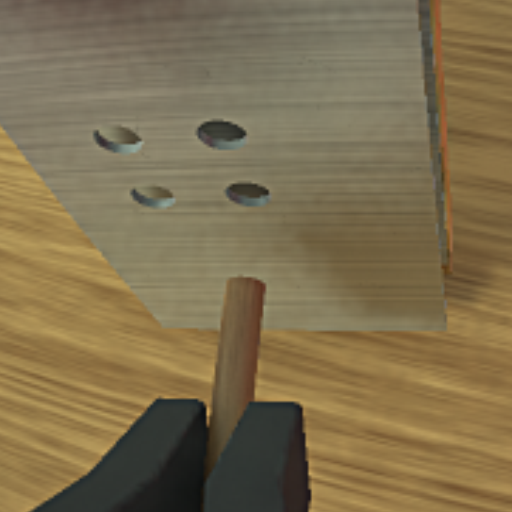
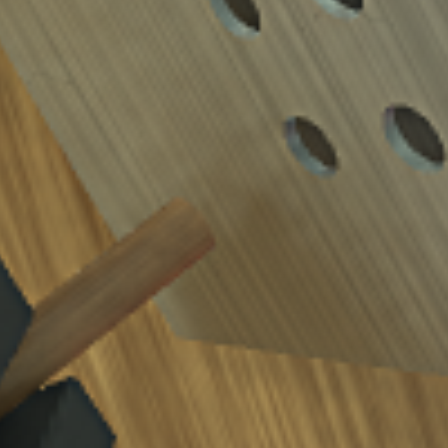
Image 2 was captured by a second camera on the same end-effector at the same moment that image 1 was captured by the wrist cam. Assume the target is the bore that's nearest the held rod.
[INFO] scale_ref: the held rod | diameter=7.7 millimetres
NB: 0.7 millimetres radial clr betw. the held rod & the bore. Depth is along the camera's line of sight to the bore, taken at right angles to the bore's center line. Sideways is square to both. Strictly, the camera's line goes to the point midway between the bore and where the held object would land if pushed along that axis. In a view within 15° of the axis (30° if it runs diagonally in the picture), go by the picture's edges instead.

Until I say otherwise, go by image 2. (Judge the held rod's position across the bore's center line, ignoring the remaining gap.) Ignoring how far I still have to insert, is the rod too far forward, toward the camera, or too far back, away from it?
It's too far back.
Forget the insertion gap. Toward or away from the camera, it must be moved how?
Toward the camera
